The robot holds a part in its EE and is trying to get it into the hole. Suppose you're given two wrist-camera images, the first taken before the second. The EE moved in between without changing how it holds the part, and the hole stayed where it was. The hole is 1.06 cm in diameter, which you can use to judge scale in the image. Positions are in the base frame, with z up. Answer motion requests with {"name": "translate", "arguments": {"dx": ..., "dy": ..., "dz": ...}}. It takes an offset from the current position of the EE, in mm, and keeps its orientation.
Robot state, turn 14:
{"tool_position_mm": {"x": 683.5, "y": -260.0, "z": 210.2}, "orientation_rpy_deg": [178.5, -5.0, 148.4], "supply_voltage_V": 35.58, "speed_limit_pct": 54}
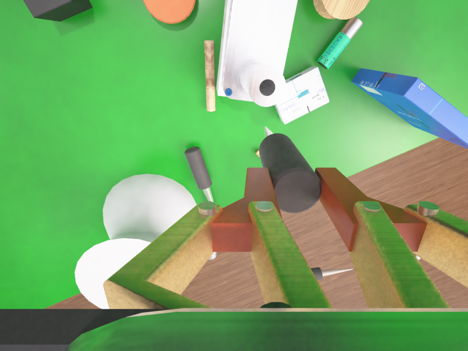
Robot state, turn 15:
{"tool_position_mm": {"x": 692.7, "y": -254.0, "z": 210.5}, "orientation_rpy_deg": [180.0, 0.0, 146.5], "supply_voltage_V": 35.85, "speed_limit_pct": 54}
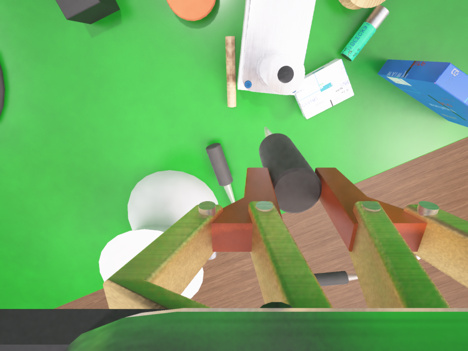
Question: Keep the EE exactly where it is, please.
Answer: {"name": "translate", "arguments": {"dx": 0.0, "dy": 0.0, "dz": 0.0}}
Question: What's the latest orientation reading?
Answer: [180.0, 0.0, 146.5]
